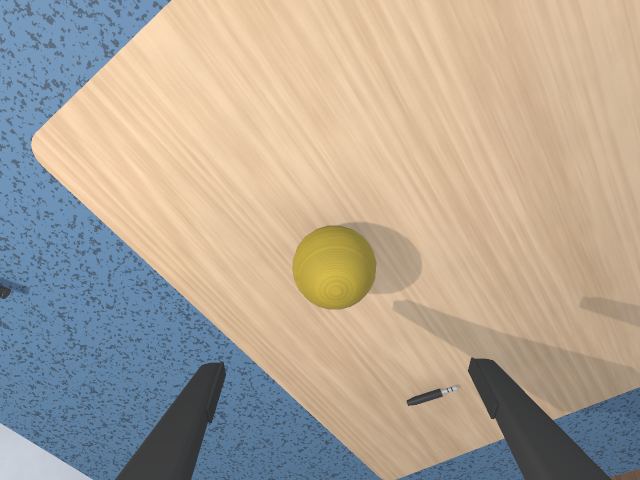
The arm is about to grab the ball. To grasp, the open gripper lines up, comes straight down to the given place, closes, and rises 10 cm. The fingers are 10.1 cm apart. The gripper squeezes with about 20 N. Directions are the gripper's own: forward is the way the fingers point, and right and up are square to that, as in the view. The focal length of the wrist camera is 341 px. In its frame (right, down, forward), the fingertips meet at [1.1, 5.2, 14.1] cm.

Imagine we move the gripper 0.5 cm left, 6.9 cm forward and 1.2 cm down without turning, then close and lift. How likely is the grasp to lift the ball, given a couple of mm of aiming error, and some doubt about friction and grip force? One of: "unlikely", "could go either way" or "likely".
could go either way

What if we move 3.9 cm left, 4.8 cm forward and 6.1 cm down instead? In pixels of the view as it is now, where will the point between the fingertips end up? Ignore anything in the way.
[275, 377]

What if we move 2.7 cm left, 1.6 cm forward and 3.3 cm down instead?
[290, 389]

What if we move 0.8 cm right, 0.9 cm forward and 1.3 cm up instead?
[364, 326]

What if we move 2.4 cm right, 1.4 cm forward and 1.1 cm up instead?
[399, 323]

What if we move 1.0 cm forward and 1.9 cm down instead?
[344, 377]

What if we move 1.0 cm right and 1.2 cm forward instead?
[367, 343]

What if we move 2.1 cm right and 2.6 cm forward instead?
[387, 323]
